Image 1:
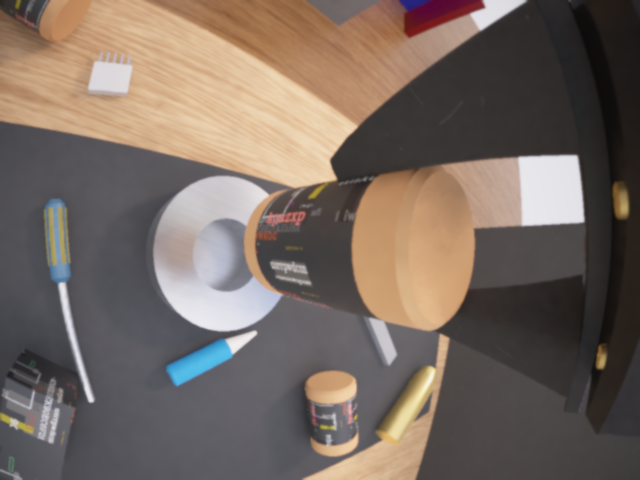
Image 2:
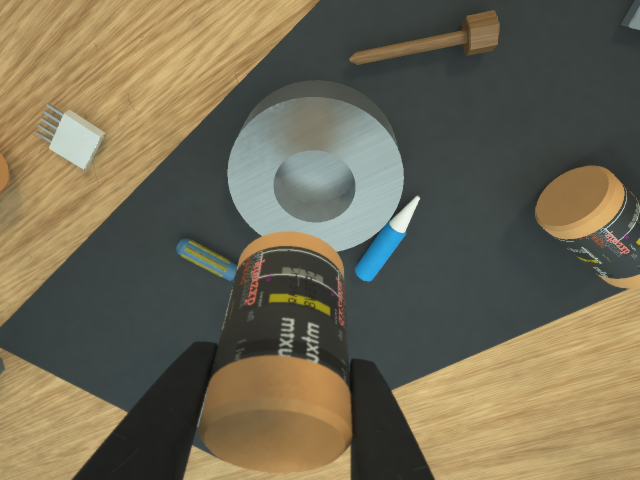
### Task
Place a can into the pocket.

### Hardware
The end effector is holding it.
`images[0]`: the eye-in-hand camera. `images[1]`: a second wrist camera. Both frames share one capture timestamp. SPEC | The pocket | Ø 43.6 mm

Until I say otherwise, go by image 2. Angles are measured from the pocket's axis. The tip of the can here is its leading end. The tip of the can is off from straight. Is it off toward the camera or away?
toward
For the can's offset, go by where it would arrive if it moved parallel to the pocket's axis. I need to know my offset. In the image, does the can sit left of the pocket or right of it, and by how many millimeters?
Left of it, 6.0 mm
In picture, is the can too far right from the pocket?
No
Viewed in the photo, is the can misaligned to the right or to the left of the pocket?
Left
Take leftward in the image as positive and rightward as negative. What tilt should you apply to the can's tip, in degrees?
-2°
